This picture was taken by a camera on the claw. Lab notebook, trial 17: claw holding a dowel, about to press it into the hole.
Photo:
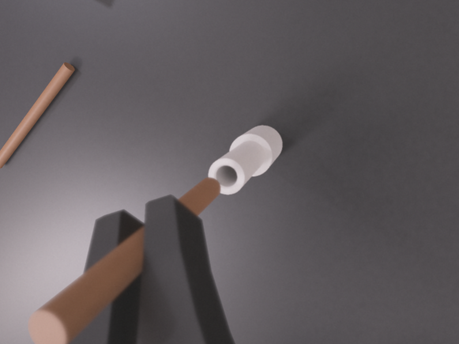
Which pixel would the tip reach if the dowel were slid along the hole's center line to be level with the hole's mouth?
(219, 180)

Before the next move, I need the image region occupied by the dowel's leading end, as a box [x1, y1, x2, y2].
[200, 177, 220, 198]

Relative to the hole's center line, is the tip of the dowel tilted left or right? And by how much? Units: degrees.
0°

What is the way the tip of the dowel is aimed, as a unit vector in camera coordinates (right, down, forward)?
[0.39, -0.17, 0.90]

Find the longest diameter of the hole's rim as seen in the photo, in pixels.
23

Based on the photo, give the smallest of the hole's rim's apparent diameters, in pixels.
21

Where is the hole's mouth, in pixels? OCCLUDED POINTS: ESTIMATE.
(226, 176)

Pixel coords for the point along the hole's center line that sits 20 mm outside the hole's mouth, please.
(200, 199)

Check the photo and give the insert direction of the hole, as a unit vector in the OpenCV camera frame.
[0.39, -0.15, 0.91]

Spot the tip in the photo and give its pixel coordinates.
(210, 187)

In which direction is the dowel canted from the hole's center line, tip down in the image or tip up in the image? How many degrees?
1° up

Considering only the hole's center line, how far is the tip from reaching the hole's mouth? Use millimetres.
7.6 mm

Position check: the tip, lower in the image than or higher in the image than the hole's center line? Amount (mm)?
1.0 mm lower

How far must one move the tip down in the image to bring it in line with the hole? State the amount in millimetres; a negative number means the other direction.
-1.0
